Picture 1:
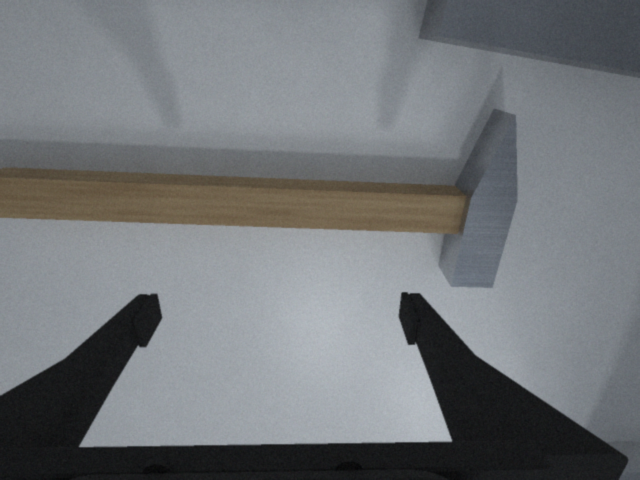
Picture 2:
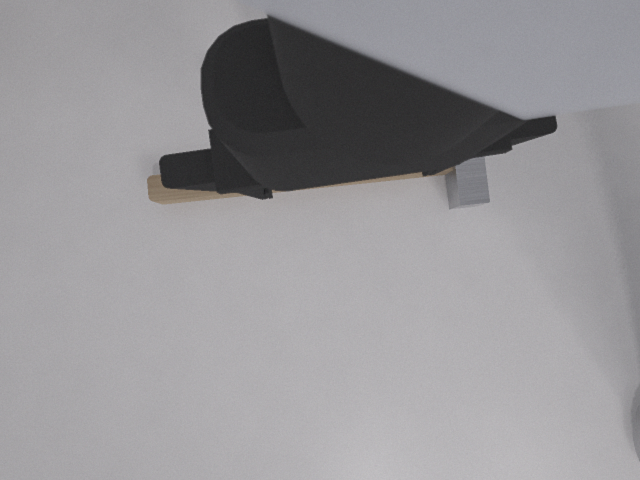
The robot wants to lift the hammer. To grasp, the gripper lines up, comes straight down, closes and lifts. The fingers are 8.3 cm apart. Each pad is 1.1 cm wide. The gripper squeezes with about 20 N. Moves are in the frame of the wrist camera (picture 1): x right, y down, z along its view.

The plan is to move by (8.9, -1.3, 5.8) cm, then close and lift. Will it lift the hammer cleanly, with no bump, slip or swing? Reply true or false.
true

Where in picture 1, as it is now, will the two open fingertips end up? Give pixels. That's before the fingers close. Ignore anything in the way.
(388, 258) and (553, 258)

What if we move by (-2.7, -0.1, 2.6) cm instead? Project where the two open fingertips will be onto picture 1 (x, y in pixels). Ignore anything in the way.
(120, 292) and (321, 292)

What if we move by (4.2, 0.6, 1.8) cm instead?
(287, 314) and (497, 313)

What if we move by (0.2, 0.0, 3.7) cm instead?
(199, 291) and (387, 290)

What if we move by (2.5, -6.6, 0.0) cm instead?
(233, 115) and (470, 117)
